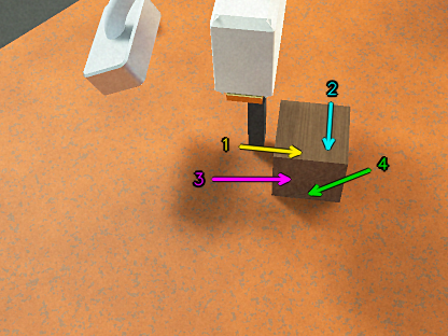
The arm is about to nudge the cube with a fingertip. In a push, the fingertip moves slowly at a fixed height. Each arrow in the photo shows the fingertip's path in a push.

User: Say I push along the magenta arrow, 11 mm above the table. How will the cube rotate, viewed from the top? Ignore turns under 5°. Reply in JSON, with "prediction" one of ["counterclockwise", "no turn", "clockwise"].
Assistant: {"prediction": "counterclockwise"}
